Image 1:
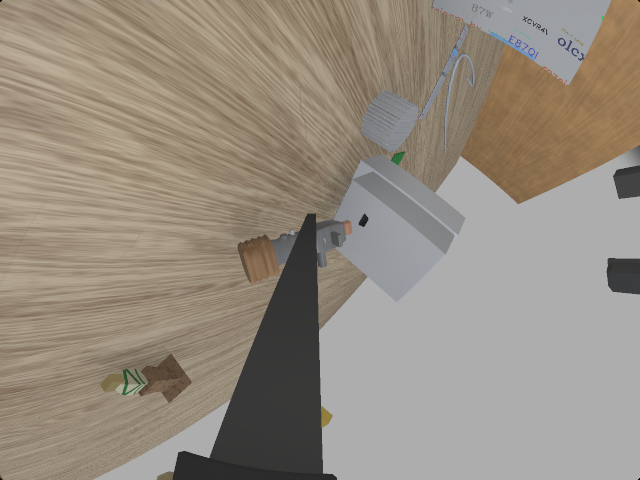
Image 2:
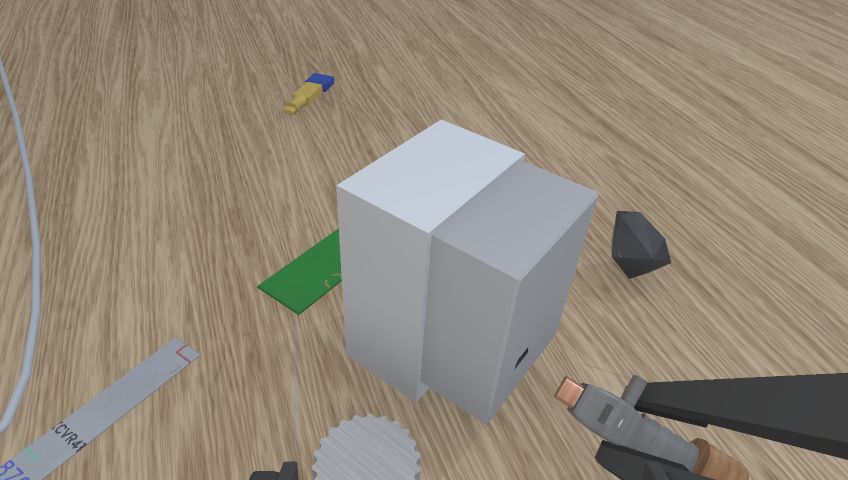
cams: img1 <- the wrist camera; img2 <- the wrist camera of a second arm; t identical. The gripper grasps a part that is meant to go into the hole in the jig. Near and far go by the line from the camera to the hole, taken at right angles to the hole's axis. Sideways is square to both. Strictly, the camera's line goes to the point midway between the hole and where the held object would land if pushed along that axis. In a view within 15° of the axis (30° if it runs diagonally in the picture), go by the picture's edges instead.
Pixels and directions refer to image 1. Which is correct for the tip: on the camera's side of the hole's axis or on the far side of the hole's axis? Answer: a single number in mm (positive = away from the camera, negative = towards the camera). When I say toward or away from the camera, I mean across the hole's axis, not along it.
-1.3
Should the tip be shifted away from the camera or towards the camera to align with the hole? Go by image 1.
Away
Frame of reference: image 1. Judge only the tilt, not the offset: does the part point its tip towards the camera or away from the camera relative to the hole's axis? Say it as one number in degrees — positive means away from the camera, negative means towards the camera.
-17.4
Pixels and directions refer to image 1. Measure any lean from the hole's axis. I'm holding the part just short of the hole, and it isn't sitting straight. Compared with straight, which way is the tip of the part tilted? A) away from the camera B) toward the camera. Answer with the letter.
B
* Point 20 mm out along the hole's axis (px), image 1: [346, 232]
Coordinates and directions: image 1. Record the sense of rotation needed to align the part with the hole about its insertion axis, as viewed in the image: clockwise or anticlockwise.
clockwise
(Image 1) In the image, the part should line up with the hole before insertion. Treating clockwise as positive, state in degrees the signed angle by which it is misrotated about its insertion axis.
-35.6°
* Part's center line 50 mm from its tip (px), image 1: [268, 255]
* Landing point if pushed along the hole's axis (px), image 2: [519, 362]
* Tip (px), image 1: [350, 227]
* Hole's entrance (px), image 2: [521, 357]
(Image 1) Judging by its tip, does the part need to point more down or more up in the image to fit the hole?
up
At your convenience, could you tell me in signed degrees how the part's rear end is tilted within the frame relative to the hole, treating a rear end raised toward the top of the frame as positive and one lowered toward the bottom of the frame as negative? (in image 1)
+12.1°
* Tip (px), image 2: [560, 386]
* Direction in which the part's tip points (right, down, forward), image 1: [0.86, -0.30, 0.41]
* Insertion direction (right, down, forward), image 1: [0.62, -0.39, 0.68]
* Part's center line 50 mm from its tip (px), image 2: [692, 469]
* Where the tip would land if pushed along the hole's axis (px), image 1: [363, 218]
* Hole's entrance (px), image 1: [363, 220]
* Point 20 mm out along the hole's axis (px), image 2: [574, 388]
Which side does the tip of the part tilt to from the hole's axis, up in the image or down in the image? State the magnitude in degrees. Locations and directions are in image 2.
Up, 1.8 deg
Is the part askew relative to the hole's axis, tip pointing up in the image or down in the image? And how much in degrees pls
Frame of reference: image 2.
Up, 1.8 deg
